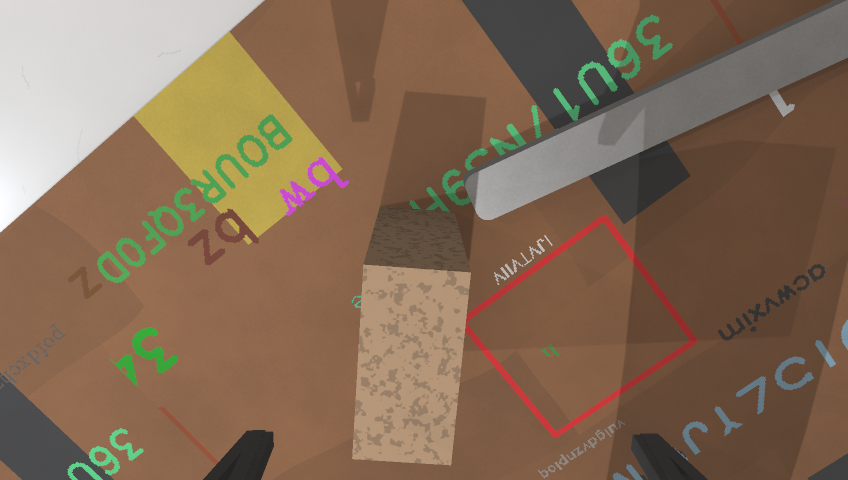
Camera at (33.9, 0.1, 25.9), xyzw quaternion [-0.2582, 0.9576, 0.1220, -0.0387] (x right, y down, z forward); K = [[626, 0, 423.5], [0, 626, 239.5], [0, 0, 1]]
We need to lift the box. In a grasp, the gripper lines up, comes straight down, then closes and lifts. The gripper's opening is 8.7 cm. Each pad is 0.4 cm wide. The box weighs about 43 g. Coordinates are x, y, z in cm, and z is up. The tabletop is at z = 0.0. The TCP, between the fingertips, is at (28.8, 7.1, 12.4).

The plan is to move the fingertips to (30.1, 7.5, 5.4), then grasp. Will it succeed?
Yes.

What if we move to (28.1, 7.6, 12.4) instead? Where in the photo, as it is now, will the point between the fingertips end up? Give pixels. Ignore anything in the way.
(465, 468)

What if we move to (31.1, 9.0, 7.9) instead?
(350, 371)

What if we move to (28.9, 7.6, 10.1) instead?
(434, 407)

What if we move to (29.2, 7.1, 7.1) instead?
(434, 342)

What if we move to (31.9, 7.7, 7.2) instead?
(350, 320)

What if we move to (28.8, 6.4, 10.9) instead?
(462, 389)

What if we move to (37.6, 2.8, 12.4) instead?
(198, 95)

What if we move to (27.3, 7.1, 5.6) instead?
(479, 349)
